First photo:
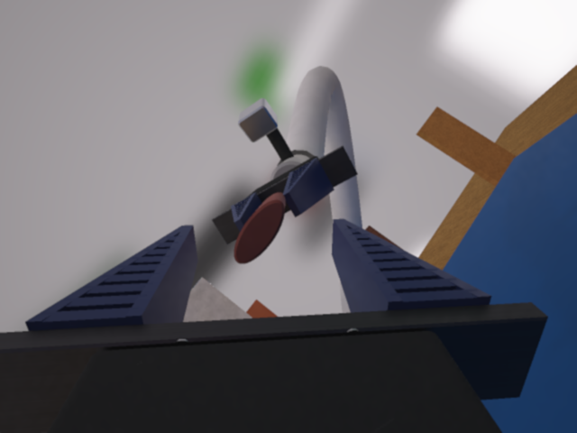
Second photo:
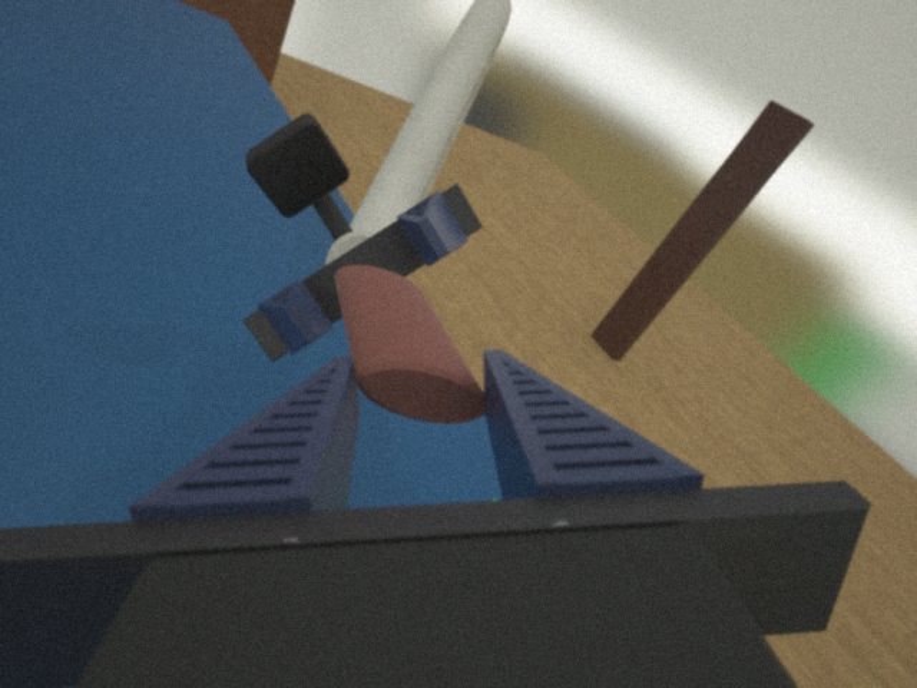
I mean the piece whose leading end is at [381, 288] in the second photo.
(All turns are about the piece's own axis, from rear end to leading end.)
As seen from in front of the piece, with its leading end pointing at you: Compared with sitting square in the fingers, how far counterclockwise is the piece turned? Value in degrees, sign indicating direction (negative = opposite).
25

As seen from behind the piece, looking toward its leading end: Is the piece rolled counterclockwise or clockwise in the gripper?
clockwise

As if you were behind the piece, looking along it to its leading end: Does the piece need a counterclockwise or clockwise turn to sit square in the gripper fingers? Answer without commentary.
counterclockwise

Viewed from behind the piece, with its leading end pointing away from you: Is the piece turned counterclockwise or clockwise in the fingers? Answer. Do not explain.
clockwise
